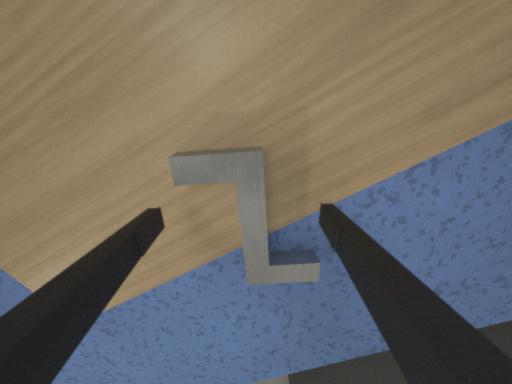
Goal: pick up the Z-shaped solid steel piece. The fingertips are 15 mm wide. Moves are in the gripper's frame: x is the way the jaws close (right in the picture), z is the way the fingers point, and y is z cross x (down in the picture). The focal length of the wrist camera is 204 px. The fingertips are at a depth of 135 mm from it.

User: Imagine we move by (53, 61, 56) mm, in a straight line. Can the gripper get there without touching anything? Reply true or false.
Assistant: false
